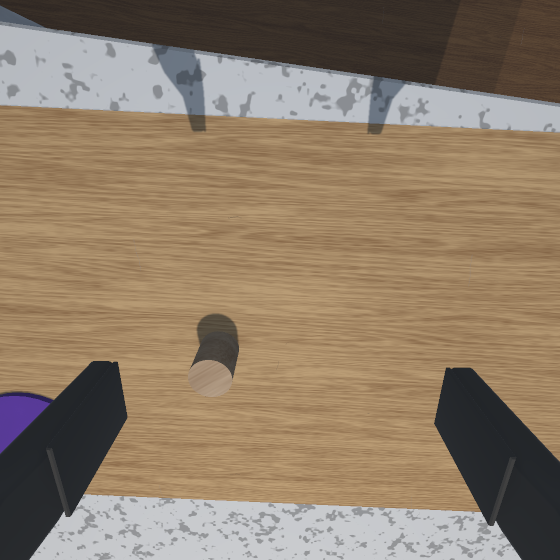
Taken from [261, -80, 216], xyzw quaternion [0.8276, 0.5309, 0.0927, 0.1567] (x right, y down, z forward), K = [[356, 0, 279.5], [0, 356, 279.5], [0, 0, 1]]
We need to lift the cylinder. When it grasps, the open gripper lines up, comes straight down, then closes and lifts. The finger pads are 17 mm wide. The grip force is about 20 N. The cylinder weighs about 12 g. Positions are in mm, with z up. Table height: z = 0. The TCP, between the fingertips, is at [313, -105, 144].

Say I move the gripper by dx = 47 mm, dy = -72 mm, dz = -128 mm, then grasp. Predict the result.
It's held firmly, and lifts cleanly.
